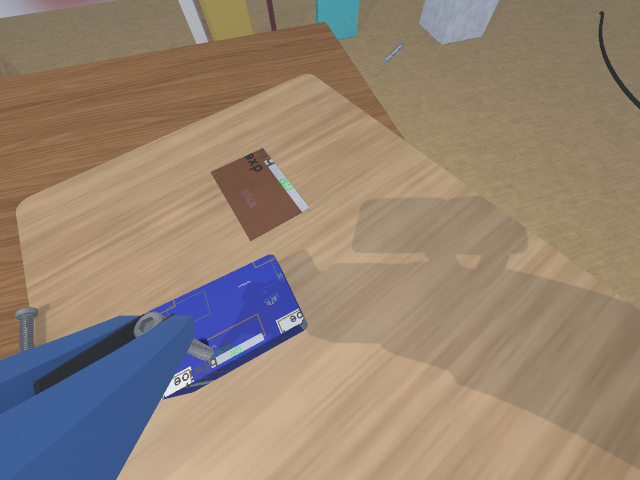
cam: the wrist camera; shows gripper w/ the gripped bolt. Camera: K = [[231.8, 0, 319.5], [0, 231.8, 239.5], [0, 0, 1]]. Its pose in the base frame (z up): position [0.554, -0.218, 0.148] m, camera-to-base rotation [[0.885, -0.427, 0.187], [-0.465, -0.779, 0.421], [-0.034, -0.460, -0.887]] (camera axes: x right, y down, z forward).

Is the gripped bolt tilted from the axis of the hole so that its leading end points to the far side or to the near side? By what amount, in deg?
near side, 5°
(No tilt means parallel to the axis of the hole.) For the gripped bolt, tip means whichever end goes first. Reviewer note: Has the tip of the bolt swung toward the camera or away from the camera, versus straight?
The tip has swung 5° toward the camera.
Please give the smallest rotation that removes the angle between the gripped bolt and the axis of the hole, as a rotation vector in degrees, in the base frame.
[12, -1, 0]
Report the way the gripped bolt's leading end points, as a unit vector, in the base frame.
[-0.02, -0.20, -0.98]
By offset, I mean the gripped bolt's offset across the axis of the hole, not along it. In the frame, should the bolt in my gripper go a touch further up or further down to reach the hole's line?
up
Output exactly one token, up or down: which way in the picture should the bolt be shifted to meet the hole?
up
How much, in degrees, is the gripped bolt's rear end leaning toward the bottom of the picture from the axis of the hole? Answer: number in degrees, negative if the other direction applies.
-11
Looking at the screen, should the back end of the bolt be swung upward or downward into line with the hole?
downward
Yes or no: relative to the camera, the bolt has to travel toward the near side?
No
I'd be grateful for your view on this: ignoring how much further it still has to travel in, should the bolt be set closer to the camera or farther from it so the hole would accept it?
farther
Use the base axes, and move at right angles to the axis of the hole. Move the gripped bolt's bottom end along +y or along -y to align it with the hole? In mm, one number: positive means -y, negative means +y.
-7
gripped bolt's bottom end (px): x=207, y=354
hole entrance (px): x=201, y=345
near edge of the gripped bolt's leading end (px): x=213, y=354
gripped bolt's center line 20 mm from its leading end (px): x=184, y=342
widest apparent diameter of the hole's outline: 16 px
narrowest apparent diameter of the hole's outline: 12 px
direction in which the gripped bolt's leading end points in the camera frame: [0.11, 0.62, 0.78]
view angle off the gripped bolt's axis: 32°
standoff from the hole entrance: 7 mm
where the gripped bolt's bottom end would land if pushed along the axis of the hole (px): x=214, y=354
